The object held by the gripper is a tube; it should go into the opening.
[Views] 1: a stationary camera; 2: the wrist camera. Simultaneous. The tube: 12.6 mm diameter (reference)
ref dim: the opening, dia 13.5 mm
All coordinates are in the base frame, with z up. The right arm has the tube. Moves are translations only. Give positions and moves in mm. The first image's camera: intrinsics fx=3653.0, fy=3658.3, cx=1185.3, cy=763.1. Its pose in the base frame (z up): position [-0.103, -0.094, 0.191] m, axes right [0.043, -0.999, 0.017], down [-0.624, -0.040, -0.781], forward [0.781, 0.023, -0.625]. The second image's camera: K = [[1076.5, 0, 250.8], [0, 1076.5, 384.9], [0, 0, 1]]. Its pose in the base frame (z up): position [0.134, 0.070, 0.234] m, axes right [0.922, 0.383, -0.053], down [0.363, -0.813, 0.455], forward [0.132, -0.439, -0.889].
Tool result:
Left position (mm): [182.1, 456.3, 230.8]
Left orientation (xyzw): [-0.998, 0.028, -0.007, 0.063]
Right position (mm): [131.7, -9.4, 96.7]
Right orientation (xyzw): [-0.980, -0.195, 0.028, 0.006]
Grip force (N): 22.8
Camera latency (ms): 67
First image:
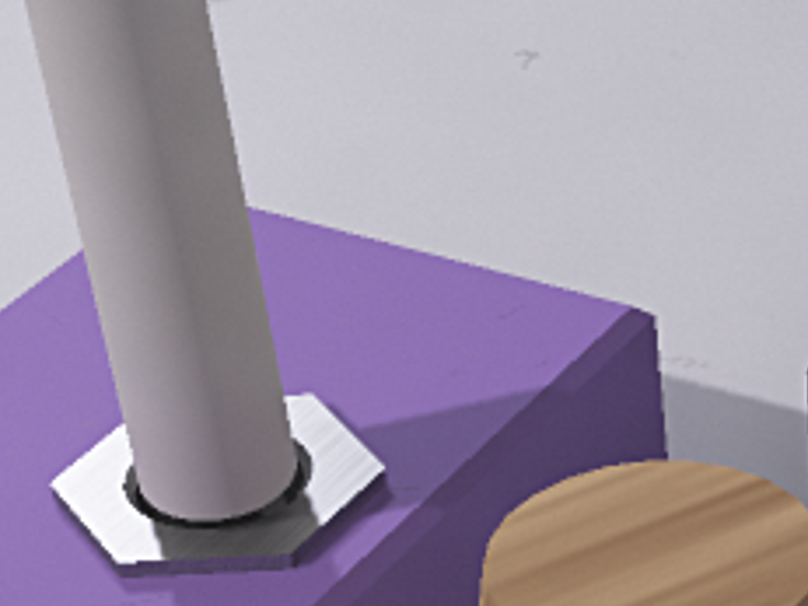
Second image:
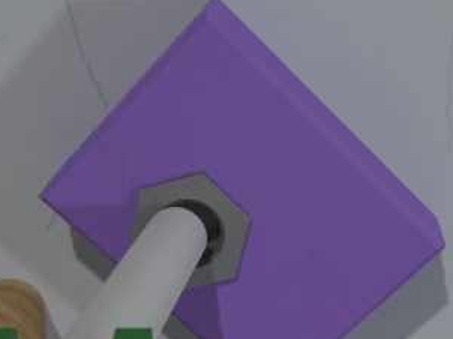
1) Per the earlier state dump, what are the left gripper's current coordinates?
[182.1, 456.3, 230.8]
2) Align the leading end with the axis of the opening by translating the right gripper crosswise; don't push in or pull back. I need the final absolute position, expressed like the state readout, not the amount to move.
[133.8, -8.6, 96.7]
